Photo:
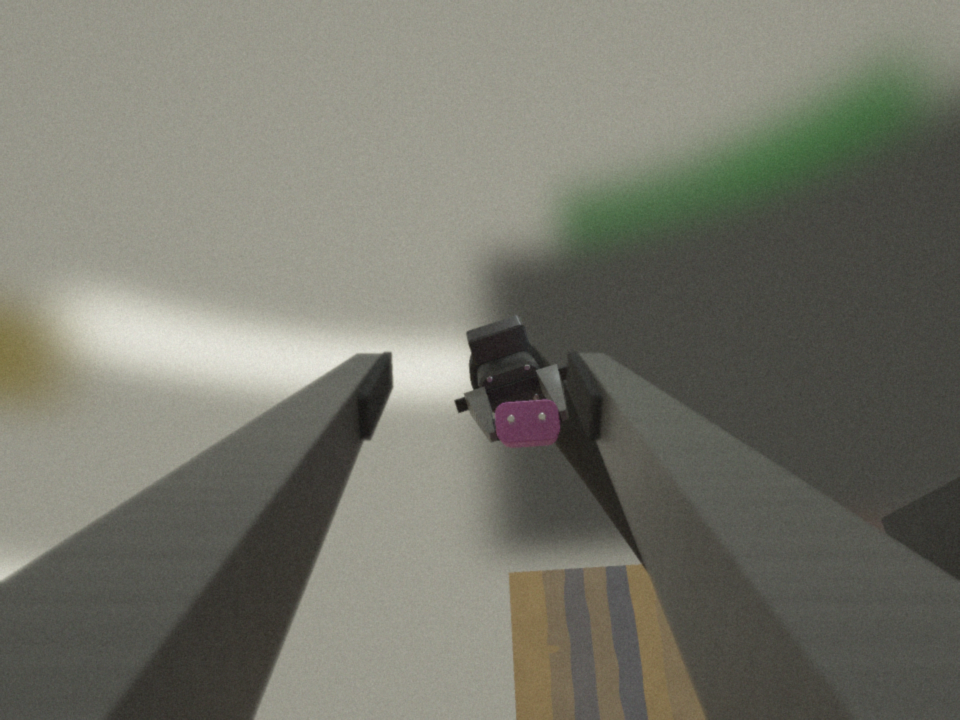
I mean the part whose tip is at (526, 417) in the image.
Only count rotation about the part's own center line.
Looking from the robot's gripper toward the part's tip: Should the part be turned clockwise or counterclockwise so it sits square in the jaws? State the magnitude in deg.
Clockwise, 13°
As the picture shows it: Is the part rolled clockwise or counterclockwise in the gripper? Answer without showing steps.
Clockwise
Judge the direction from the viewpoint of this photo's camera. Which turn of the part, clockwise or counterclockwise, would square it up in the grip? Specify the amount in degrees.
Counterclockwise, 13°
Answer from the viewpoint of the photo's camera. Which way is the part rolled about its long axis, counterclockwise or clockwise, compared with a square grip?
Clockwise
